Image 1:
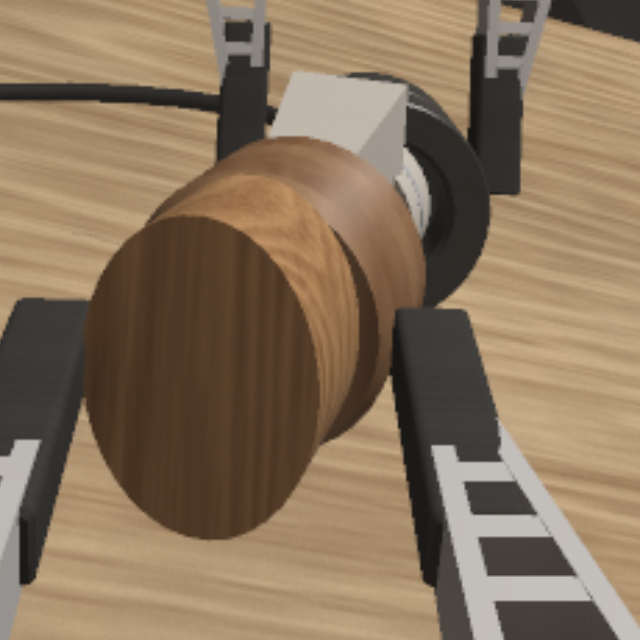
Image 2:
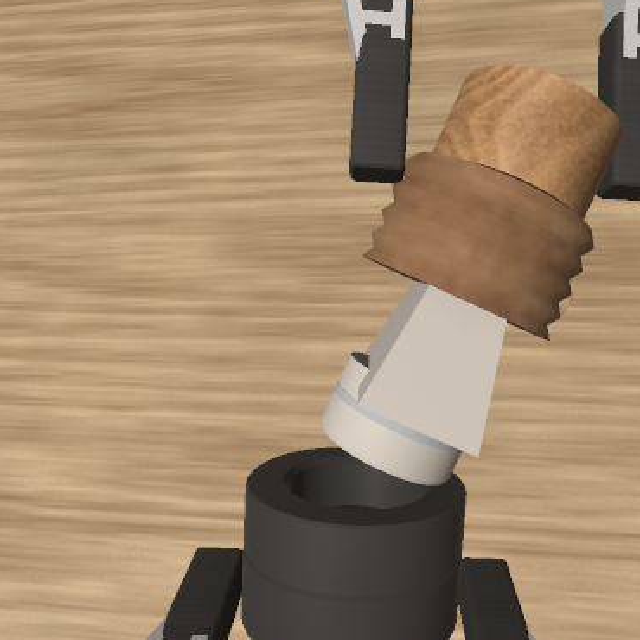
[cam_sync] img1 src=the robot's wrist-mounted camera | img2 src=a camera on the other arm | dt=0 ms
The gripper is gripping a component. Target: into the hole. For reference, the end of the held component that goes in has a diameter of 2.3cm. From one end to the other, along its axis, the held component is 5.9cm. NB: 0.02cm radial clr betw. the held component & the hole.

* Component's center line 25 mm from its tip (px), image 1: [306, 254]
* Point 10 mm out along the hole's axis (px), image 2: [360, 423]
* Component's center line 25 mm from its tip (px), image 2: [447, 312]
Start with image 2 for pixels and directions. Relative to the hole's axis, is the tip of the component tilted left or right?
Left
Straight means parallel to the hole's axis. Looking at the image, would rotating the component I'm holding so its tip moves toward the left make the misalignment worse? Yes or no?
Yes
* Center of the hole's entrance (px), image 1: [377, 213]
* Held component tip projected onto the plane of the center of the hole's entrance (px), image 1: [354, 182]
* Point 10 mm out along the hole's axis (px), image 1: [384, 235]
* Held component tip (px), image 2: [383, 450]
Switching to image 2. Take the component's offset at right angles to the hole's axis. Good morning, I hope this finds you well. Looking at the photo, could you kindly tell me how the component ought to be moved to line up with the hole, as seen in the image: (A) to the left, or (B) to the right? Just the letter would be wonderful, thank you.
A
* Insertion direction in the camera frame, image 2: [-0.06, 0.99, 0.11]
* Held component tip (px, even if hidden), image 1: [358, 196]
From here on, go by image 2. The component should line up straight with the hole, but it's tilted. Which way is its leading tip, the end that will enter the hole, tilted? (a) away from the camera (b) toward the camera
b
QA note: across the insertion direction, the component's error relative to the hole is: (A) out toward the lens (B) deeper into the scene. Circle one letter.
A
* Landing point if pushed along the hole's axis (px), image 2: [381, 491]
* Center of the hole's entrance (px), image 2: [357, 479]
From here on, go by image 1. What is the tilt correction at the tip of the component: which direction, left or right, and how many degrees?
Left, 20°
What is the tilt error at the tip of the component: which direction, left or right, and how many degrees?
Right, 20°
